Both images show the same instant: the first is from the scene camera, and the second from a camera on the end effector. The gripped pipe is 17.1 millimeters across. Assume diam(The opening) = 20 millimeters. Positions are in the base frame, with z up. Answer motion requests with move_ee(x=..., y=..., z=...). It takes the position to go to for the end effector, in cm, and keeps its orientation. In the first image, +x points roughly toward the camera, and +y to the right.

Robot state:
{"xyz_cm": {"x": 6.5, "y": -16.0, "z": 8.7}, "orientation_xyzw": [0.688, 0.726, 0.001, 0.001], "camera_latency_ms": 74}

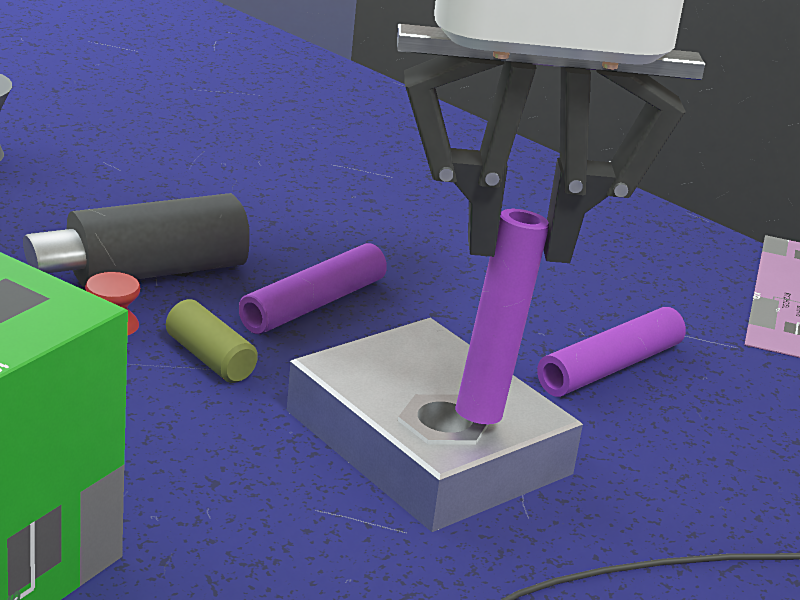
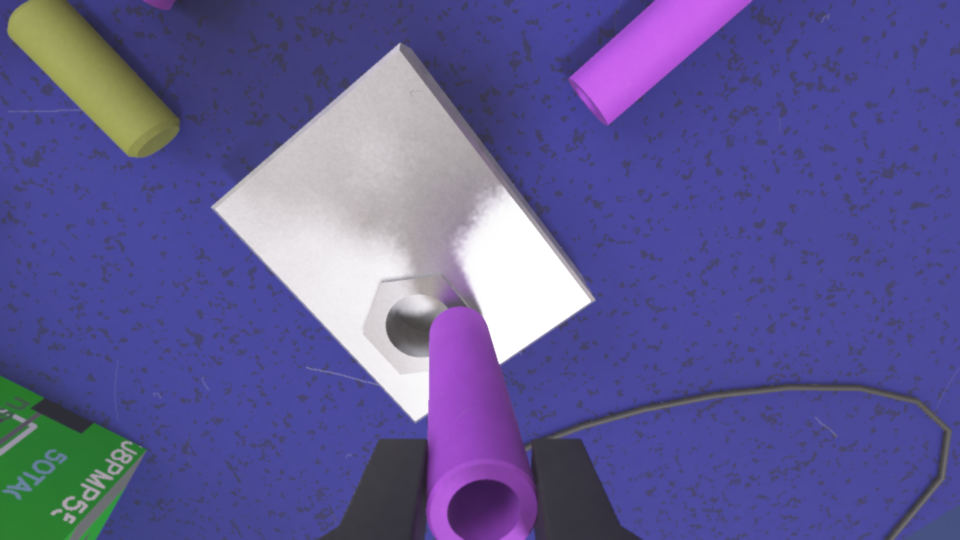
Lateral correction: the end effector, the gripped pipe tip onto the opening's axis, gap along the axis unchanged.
move_ee(x=6.5, y=-17.2, z=8.7)

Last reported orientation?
[0.688, 0.726, 0.001, 0.001]

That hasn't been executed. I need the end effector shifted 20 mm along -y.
move_ee(x=6.5, y=-18.0, z=8.7)
